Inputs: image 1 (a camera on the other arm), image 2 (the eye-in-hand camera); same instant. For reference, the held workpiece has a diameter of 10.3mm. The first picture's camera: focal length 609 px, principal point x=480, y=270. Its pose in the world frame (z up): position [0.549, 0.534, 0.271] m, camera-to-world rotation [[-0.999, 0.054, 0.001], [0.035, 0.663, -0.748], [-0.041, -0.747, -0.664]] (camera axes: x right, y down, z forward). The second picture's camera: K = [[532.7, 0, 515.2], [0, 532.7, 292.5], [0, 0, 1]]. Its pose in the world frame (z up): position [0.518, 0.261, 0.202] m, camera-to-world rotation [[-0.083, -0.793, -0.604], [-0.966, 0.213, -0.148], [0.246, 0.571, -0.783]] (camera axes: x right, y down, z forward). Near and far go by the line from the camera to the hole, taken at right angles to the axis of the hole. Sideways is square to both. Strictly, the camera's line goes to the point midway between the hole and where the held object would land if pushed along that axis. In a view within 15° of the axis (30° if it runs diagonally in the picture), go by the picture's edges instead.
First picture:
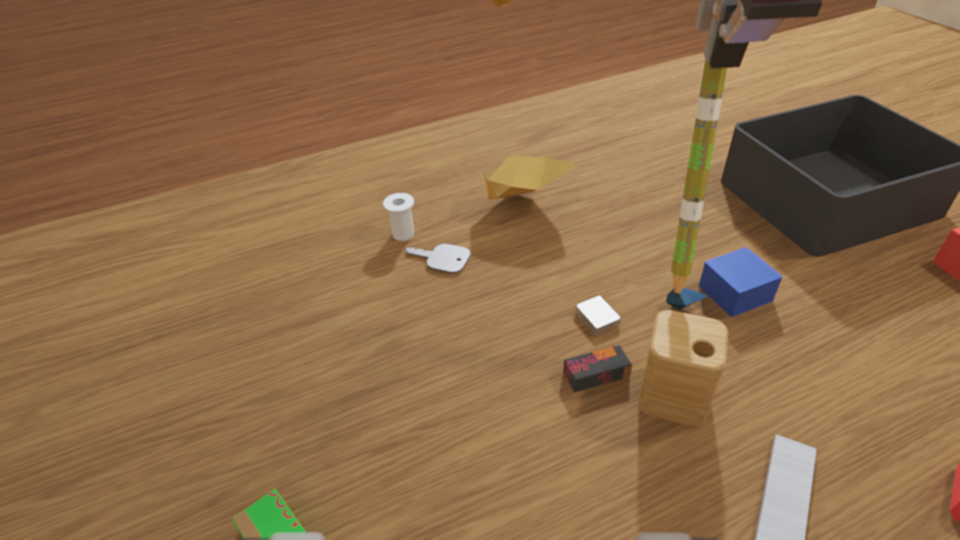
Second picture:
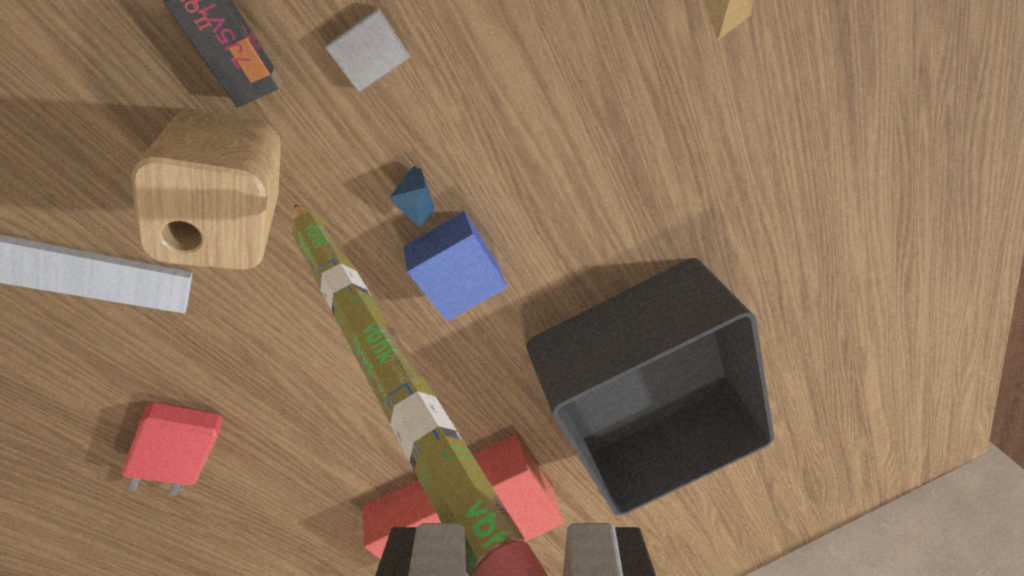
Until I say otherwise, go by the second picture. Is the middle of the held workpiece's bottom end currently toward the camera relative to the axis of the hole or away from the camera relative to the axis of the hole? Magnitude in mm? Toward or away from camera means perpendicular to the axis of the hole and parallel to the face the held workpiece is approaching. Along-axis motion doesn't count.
Toward, 24 mm
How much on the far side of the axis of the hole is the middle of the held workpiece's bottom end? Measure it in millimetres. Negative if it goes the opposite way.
-24
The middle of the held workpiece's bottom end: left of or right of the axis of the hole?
Right
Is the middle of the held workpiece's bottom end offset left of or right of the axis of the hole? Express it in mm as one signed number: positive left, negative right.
-28
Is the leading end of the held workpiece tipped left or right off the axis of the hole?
Left
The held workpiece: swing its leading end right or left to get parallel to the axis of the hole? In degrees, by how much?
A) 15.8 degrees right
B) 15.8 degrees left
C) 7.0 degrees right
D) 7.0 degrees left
A
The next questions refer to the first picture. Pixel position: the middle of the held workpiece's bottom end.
x=676, y=297
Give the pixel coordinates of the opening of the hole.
x=703, y=348
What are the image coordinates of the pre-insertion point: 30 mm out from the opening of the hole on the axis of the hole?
x=716, y=306
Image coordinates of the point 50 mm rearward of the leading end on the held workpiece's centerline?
x=691, y=211
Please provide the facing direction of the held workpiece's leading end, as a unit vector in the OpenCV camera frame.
[-0.02, 0.91, 0.42]
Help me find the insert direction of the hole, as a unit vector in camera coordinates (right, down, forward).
[0.04, 0.75, 0.66]
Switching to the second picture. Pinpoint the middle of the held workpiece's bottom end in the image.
x=295, y=205
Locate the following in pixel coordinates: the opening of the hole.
x=181, y=237
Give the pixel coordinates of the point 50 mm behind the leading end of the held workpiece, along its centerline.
x=342, y=287
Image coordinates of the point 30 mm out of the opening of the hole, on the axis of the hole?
x=154, y=290
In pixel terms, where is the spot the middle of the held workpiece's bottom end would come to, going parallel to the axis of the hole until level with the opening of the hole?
x=295, y=205
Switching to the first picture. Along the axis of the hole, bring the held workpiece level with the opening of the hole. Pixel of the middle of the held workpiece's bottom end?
x=676, y=298
